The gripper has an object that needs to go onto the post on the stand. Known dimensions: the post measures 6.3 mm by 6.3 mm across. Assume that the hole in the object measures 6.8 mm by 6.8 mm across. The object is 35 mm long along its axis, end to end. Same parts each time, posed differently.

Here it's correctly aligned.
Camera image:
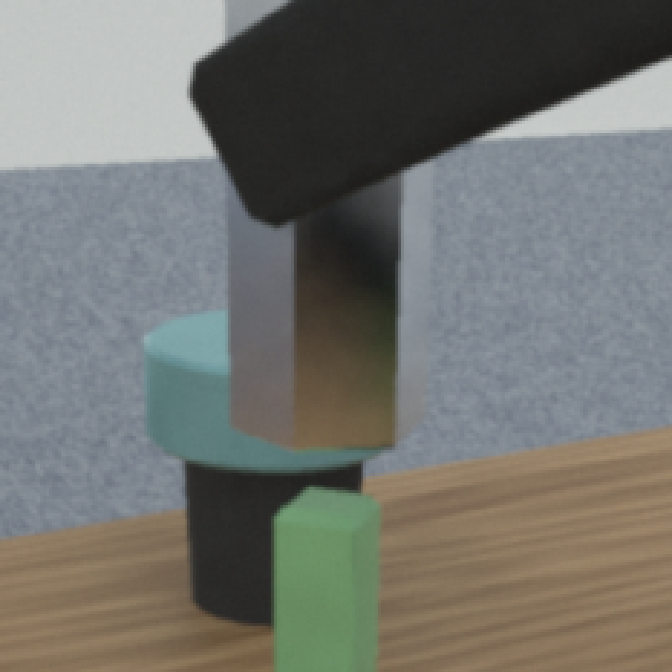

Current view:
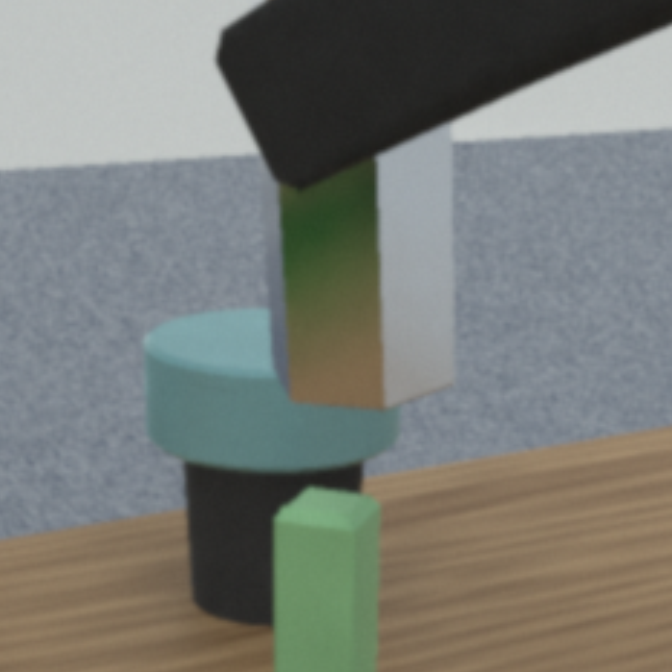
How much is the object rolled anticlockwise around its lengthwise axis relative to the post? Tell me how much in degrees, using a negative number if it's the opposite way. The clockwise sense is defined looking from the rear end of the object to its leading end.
-29
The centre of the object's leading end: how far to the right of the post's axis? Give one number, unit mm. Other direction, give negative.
2
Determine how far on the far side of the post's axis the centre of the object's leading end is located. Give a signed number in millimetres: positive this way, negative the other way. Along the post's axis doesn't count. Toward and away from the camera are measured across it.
7
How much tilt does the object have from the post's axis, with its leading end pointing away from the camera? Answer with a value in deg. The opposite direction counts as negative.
5
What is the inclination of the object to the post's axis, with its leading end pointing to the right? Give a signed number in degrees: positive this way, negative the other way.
3
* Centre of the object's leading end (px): [362, 378]
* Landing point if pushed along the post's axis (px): [361, 472]

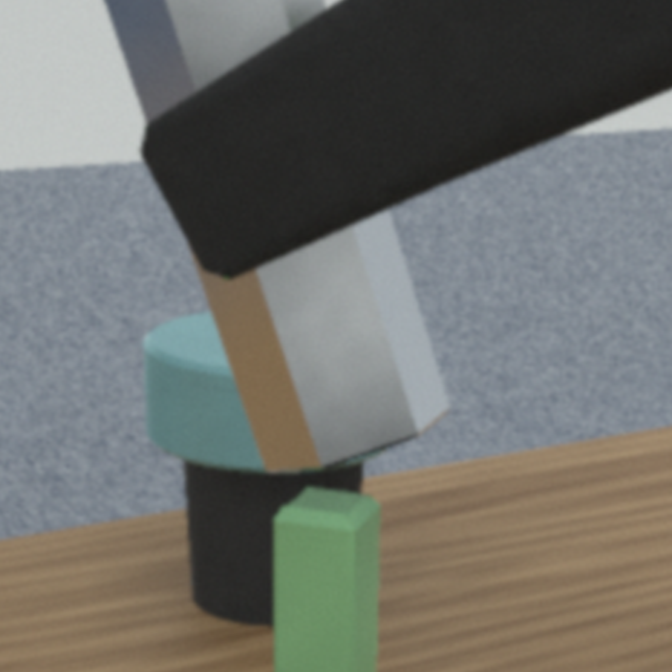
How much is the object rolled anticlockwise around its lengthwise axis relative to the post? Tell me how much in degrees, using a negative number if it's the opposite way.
-2
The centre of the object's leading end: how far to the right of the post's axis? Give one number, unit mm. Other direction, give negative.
2
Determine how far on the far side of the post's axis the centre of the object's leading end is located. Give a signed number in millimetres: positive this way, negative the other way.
1
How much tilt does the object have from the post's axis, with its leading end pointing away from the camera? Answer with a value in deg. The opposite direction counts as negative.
-8
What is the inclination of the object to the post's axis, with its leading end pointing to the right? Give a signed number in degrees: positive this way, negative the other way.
19
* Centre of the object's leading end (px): [359, 442]
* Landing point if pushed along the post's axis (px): [358, 496]

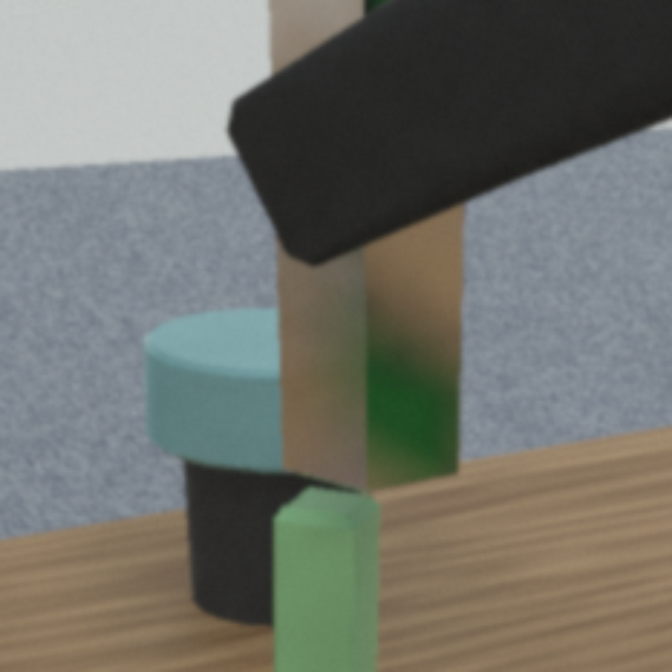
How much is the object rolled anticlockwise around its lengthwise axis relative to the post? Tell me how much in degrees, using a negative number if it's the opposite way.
14
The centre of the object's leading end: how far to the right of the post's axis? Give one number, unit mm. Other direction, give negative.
3
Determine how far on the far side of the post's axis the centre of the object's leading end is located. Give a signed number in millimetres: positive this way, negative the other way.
-1
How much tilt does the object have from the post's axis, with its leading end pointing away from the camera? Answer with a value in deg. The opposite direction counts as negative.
5
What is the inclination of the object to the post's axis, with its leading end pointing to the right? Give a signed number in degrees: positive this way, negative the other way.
1
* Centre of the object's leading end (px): [374, 454]
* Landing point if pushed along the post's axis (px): [373, 506]

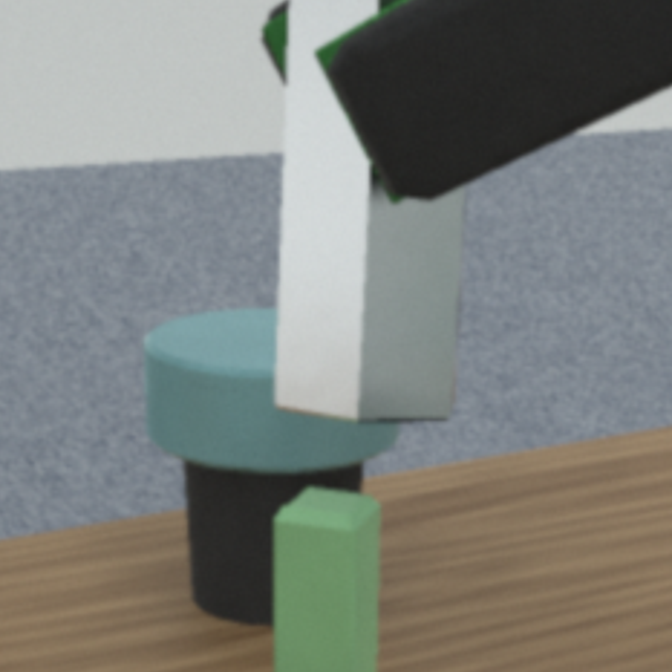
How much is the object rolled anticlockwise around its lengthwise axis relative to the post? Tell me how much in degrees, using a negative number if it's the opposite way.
13
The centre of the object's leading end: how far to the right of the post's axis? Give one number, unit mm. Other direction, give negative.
3
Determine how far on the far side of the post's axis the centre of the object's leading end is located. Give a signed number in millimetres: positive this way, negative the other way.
0
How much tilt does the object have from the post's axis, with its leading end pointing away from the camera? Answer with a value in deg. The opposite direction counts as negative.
-7
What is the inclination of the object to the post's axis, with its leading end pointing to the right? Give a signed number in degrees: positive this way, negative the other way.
-2
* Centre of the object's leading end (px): [366, 407]
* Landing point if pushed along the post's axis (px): [365, 499]

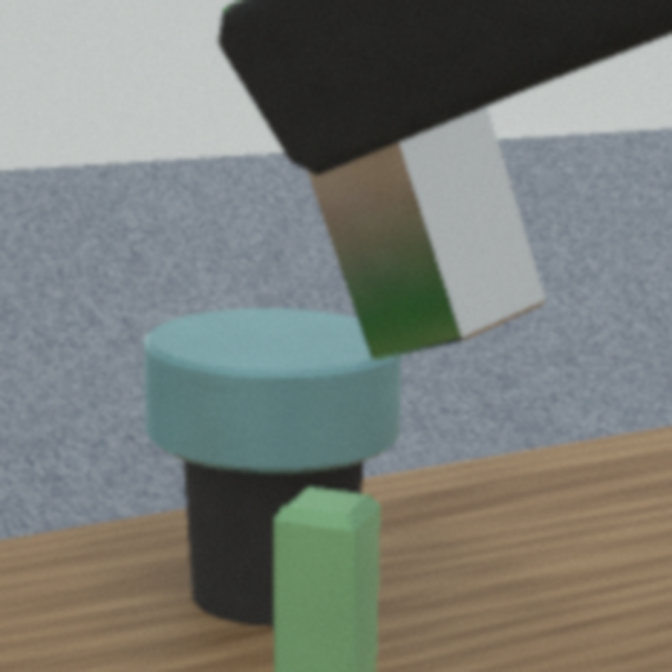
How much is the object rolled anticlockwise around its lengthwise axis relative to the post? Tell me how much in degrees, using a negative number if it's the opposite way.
21
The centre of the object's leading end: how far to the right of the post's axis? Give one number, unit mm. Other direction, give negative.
9
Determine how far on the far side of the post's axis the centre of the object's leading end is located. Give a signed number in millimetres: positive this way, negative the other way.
-3
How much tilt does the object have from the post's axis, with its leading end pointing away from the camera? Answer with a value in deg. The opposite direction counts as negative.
-5
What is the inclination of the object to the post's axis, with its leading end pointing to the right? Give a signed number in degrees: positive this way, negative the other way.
20
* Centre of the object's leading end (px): [456, 325]
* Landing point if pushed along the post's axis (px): [448, 516]

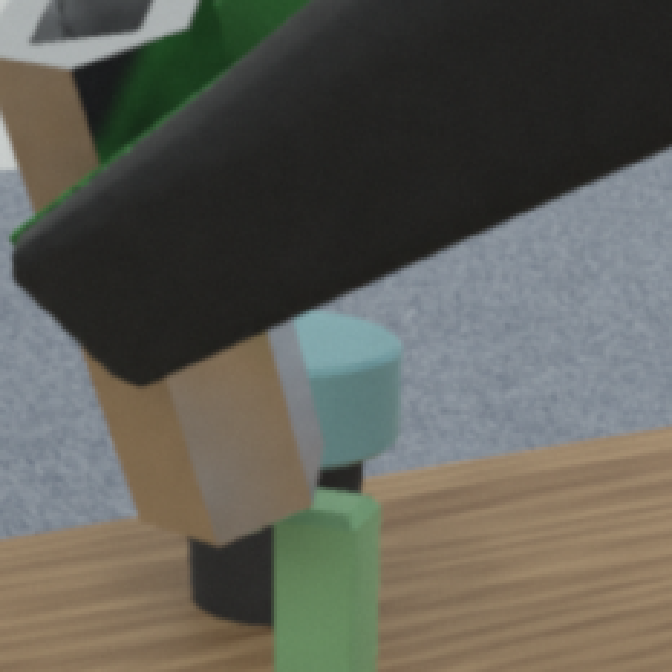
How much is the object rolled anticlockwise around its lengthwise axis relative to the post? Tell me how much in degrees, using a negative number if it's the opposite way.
12
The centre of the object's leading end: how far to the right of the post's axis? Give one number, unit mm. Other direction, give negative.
-7
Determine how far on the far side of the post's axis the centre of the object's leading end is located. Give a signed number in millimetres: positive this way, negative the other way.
-4
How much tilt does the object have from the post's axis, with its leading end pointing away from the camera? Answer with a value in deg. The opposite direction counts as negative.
18
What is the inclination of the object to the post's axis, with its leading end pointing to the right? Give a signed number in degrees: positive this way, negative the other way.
12
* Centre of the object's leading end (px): [234, 484]
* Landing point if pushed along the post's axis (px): [234, 517]

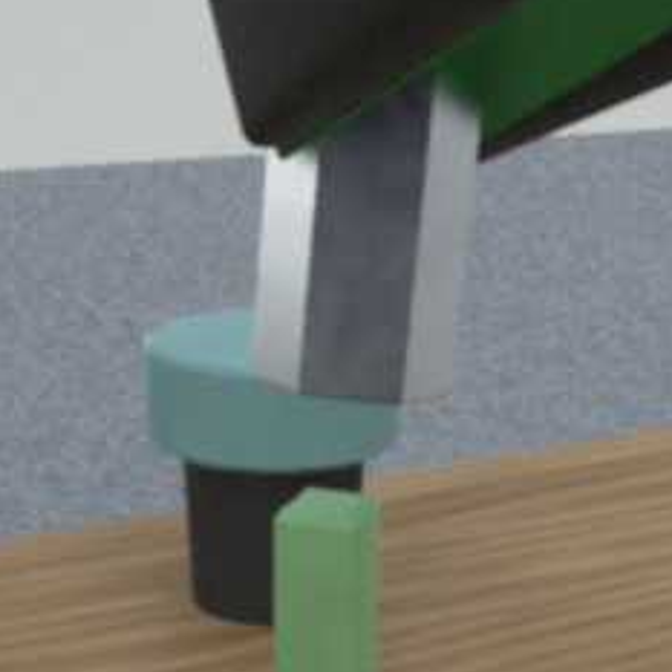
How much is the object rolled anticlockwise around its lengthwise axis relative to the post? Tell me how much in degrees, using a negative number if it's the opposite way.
-12
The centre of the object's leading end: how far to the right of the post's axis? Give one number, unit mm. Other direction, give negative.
2
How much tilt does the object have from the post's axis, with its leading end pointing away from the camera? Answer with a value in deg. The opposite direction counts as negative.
-6
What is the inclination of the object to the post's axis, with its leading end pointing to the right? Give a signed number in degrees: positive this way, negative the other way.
-5
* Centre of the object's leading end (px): [350, 386]
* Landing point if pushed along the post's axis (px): [348, 501]
